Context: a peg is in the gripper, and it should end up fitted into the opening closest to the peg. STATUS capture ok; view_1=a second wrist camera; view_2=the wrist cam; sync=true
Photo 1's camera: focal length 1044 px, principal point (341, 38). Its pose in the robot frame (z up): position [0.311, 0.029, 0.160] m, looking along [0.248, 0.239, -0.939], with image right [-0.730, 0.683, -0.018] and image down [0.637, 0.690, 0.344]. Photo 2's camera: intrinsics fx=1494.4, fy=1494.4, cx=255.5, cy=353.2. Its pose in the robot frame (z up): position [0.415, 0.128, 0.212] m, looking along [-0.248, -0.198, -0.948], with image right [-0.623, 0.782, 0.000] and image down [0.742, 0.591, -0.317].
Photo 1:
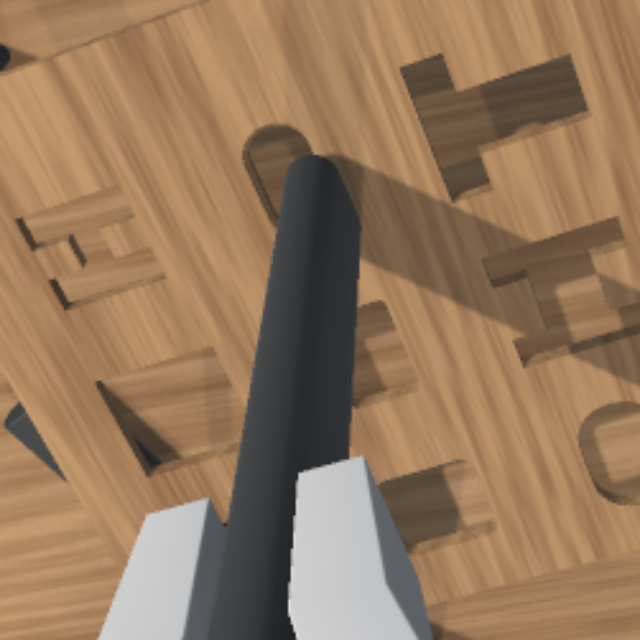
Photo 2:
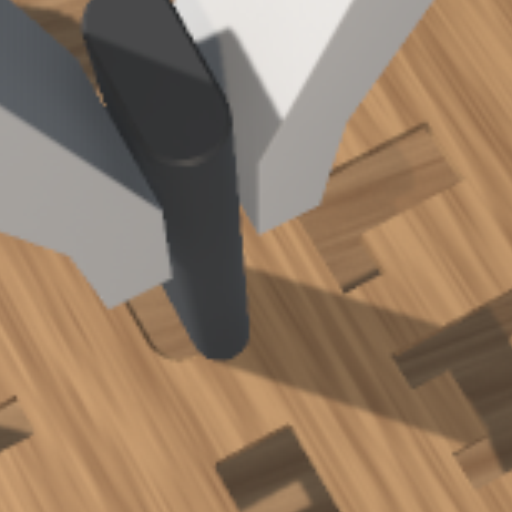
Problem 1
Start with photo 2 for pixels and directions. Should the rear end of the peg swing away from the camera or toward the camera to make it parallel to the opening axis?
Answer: Away
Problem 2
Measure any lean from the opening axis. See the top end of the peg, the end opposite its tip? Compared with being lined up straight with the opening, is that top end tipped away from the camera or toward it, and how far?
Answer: Toward the camera, 7 degrees.
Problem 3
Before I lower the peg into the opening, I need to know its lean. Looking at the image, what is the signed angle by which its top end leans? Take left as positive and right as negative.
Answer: 2°
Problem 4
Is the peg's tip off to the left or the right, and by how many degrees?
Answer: The right, 2°
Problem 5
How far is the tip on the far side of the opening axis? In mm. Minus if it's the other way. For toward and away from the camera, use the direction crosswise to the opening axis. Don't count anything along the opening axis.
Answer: -2.2
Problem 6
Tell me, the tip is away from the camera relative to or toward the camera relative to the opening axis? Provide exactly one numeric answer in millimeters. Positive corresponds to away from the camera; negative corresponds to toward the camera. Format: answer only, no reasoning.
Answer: -2.2
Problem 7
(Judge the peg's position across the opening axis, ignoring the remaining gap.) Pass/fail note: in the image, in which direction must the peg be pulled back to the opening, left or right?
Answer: Left
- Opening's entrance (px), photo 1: (291, 182)
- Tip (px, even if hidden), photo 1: (324, 200)
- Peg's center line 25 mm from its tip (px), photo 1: (311, 319)
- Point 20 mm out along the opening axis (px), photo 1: (281, 256)
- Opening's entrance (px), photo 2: (166, 295)
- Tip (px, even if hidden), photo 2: (204, 303)
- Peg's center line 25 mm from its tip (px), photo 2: (194, 254)
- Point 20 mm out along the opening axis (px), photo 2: (156, 236)
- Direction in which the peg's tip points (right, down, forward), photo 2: [0.01, 0.19, 0.98]
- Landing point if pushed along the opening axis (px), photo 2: (204, 306)
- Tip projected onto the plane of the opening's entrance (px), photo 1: (324, 196)
